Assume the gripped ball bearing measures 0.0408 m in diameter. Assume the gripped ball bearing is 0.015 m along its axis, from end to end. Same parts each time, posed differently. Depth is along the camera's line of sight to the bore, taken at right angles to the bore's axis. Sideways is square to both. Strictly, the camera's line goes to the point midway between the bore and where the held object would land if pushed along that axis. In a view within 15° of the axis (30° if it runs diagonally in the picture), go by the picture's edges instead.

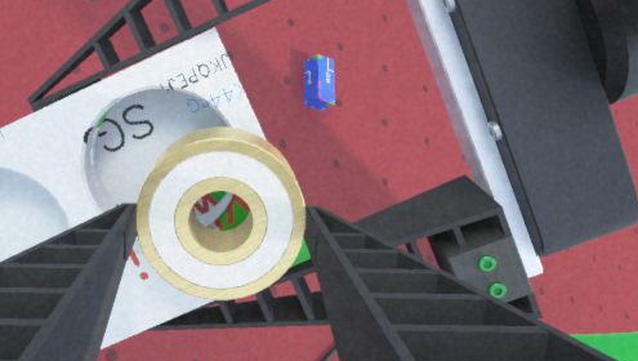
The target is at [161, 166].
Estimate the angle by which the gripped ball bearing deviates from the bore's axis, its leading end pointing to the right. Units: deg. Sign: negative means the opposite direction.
0
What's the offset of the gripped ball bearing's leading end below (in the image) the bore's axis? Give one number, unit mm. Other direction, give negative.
8.7
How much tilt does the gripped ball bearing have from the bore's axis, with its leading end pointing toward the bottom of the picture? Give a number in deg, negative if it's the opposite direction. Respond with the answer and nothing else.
-1
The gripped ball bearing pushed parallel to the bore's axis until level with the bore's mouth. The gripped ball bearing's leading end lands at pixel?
[221, 198]
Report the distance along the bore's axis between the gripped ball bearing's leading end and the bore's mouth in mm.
Unclear when looking along the axis: roughly 2 to 18 mm. A look from the side would settle it.

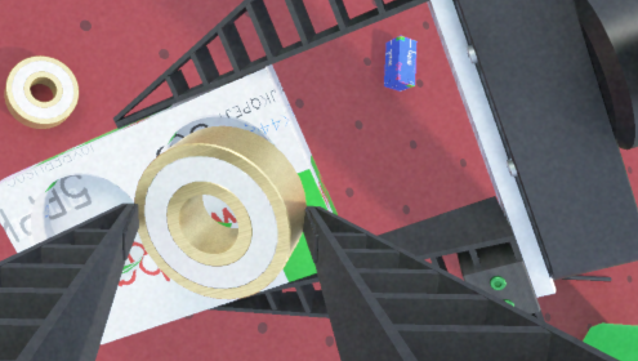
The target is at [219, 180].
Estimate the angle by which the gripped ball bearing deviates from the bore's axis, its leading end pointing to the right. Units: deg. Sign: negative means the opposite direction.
10
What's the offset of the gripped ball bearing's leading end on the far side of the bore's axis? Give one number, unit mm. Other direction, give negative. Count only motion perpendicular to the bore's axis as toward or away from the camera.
-9.4
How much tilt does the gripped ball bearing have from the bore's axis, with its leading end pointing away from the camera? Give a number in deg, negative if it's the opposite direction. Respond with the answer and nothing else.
-8
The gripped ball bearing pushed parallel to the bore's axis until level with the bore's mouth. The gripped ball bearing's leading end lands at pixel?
[246, 163]
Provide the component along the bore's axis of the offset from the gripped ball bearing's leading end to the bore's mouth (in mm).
33.2 mm

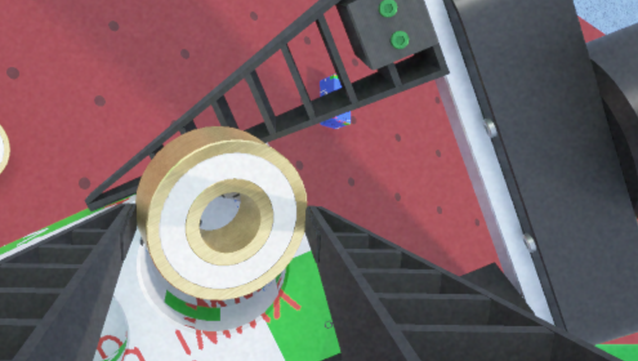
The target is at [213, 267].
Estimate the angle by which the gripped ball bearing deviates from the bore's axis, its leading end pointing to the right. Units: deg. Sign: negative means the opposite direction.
-18
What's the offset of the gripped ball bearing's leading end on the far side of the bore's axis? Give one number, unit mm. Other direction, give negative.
-22.3
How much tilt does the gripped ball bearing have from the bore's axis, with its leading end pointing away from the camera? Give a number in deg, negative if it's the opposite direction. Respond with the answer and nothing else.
0
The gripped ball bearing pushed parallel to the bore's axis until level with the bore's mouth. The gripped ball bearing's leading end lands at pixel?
[213, 192]
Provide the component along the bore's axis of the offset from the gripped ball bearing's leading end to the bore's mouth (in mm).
8.2 mm

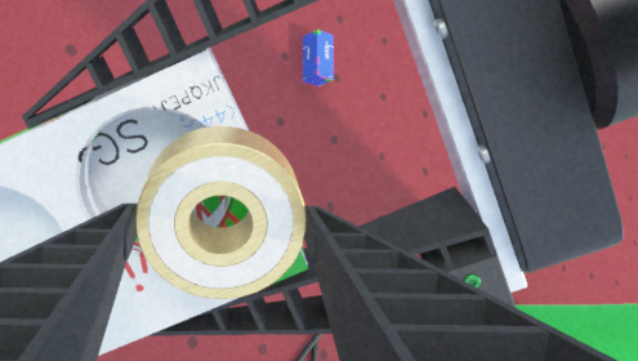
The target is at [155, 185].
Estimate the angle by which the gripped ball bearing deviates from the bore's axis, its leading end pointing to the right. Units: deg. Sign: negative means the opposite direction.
0
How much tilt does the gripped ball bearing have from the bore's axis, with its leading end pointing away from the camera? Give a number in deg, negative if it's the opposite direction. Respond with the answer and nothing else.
-2
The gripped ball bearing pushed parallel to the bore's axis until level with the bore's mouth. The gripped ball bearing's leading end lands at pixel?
[221, 192]
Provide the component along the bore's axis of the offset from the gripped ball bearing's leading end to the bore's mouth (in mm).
6.5 mm

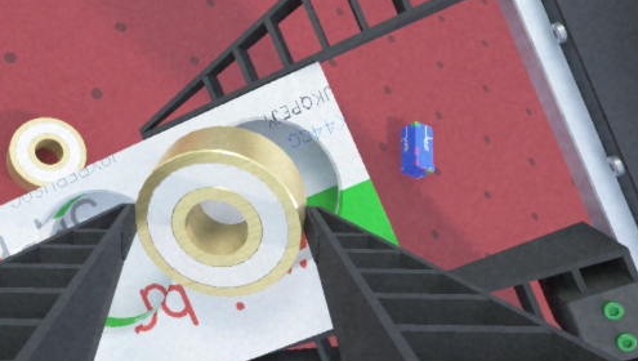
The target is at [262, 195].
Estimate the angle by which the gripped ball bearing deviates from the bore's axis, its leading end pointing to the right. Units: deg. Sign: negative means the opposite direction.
2
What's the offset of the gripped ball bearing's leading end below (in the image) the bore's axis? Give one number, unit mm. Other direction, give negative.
-0.3
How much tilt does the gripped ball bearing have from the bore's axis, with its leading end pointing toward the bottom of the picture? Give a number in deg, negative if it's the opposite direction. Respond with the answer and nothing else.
-21
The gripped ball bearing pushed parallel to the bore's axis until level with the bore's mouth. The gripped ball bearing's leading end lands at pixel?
[232, 194]
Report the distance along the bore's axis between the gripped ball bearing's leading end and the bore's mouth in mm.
Unclear when looking along the axis: roughly 5 to 22 mm. A look from the side would settle it.

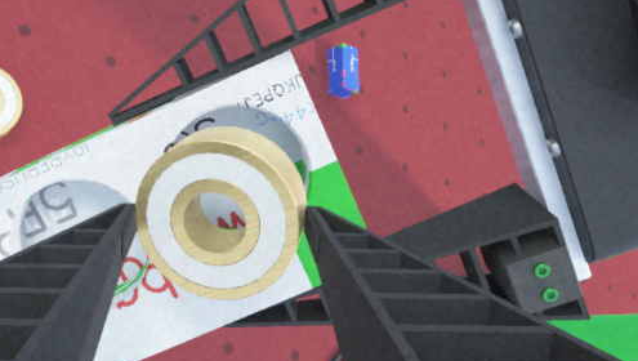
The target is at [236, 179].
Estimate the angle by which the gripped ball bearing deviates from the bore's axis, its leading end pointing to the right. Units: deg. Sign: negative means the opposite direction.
14
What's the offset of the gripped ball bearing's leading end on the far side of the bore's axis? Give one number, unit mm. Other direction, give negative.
1.8
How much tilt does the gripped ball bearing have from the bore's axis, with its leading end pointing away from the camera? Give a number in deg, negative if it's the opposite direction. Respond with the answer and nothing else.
-1
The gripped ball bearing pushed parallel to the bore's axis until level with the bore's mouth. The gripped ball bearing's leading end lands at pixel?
[228, 185]
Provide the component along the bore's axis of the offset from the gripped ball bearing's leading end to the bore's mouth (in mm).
14.7 mm
